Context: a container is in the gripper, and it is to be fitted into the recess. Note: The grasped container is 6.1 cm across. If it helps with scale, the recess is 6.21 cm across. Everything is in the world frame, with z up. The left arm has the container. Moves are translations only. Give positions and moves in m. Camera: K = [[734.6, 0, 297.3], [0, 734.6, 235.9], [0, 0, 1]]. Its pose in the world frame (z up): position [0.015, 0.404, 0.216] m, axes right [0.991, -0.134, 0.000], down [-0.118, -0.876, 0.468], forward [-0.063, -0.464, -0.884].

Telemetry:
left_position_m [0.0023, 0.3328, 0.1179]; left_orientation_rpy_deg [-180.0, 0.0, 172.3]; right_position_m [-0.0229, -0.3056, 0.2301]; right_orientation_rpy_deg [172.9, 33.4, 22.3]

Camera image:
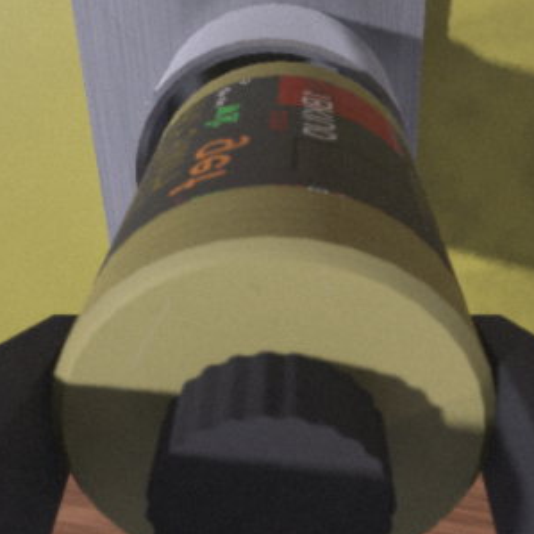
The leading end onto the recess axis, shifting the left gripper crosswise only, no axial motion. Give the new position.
[-0.0006, 0.3327, 0.1179]
